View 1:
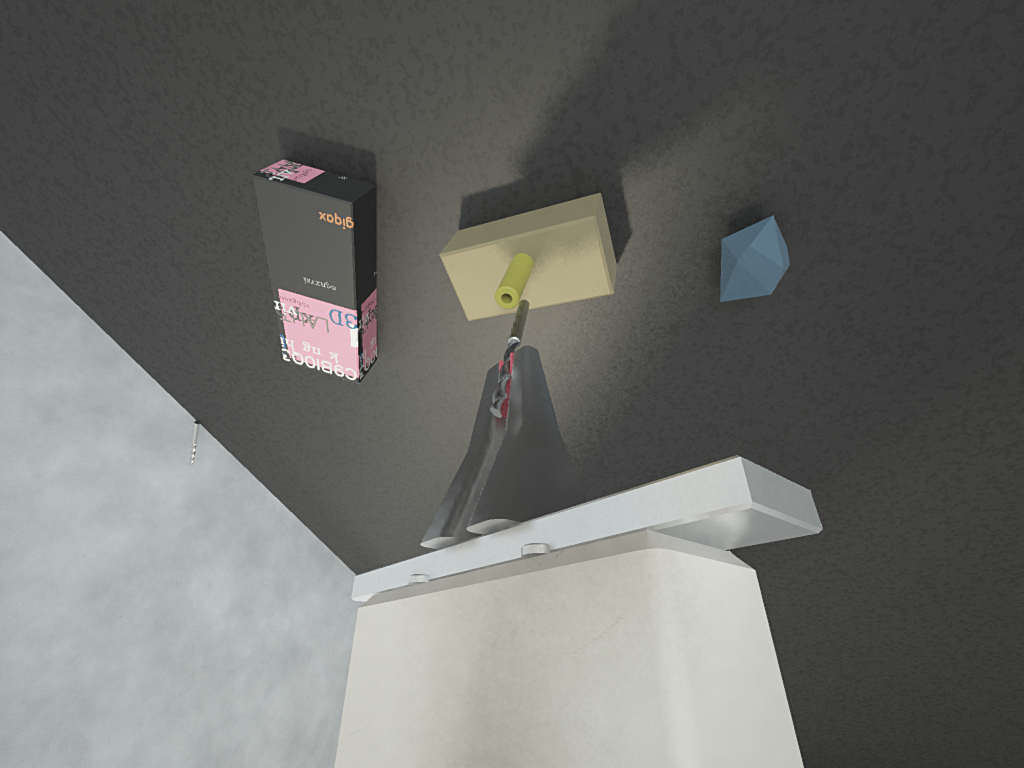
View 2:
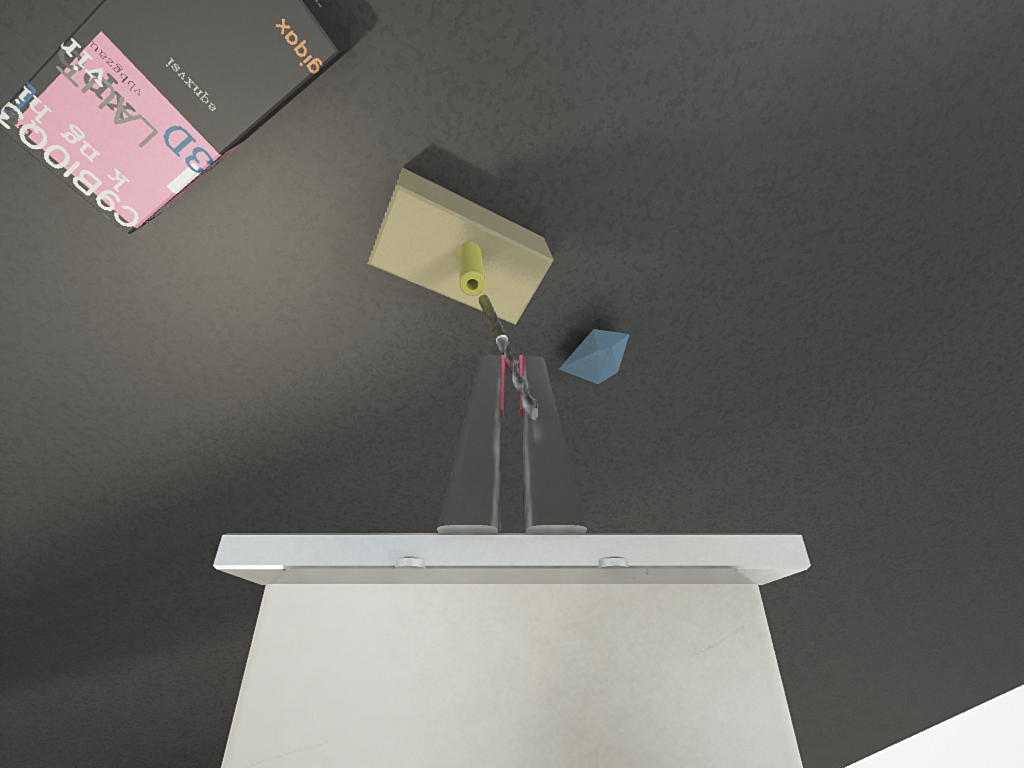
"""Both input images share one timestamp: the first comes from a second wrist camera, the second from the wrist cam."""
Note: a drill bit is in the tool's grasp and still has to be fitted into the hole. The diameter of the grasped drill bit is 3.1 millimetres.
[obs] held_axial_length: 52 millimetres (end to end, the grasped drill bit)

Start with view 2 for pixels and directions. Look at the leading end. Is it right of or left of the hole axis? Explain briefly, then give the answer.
Leading end at [483, 299], hole at [472, 284]
Gap along the axis ≈ 0.3 mm
Pushed straight in, it lands at [483, 298]
Its miss has a component of 9.2 px right
Scale that way ≈ 3.54 px/mm
Offset = 9.2 / 3.54 = 2.6 mm
Answer: Right
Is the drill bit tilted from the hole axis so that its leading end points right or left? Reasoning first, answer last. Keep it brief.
Leading end at [483, 299]
50 mm back along its center line: [531, 407]
If it were straight, that would be at [498, 412]
The difference has a component of 33.9 px right
At about 4.9 px/mm, that's 33.9 / 4.9 = 6.9 mm
Its back end leans asin(6.9 / 50) = 8° that way, so its leading end points left
Answer: Left
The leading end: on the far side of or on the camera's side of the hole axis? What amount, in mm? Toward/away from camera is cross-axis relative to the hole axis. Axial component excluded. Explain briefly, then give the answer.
View 2: leading end at [483, 299], hole at [472, 284]
View 1: leading end at [524, 304], hole at [506, 298]
Let g be the gap along the axis, d the offset away from view 2's camera, and s the offset to the right in view 2
s ≈ 2.6 mm
In view 2 it looks 4.4 mm out along the axis: 0.43 g + 0.9 d - 0.02 s = 4.4
In view 1 it looks 5.3 mm across the axis (right is positive): 0.95 d + 0.3 s = 5.3
Solving: g = 0.4 mm, d = 4.8 mm
Answer: 4.8 mm to the far side
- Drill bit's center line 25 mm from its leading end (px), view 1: [513, 346]
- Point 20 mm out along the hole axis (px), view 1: [489, 336]
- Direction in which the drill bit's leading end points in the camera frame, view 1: [0.13, -0.55, 0.82]
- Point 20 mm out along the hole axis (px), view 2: [475, 319]
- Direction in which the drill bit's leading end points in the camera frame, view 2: [-0.24, -0.58, 0.78]
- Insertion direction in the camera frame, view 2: [-0.11, -0.60, 0.79]
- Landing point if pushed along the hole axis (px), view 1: [524, 303]
